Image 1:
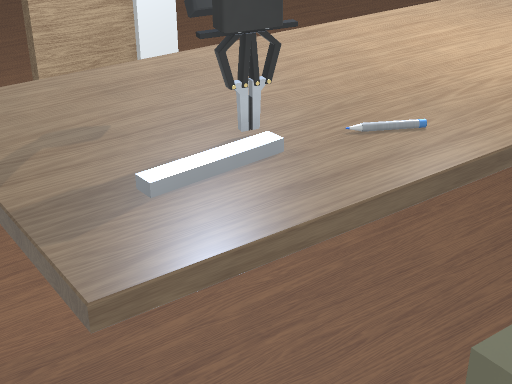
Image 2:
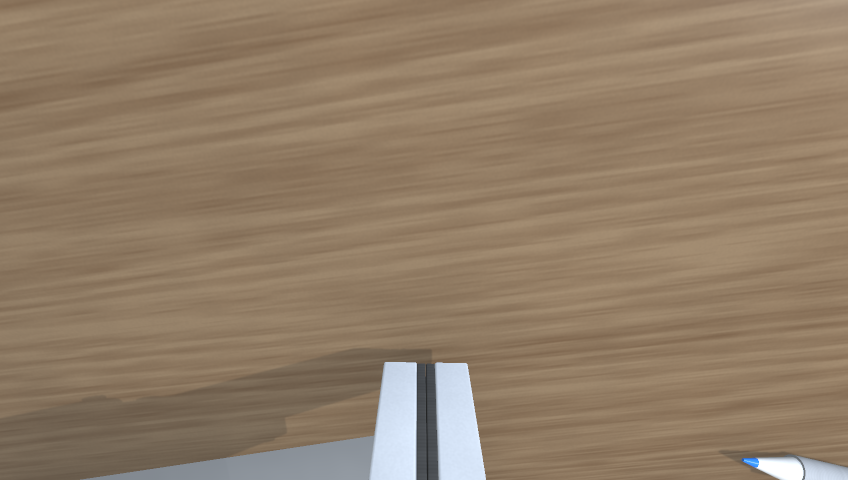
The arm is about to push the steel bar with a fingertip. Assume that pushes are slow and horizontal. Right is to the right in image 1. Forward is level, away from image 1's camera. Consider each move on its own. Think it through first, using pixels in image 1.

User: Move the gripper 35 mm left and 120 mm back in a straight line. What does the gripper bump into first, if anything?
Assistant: Path of the gripper's tip: [248, 128] to [215, 171]
Height above the table: 10 mm to 10 mm
After 46 mm, a finger hits the steel bar at [248, 137].
Answer: The steel bar

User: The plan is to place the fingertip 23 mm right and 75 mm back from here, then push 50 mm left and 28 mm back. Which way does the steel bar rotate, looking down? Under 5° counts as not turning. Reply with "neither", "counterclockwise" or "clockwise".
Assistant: Center of mass: [213, 162]
Path: [268, 154] to [222, 165]
Looking along the push, its line passes 14 mm left of the center of mass.
The fingertip meets that side 80° from head-on, so it slides along it, and the force ends up near the center of mass.
Answer: neither

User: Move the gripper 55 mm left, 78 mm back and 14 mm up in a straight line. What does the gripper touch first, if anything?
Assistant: Path of the gripper's tip: [248, 128] to [198, 143]
Height above the table: 10 mm to 24 mm
Nothing is in the way.
Answer: Nothing
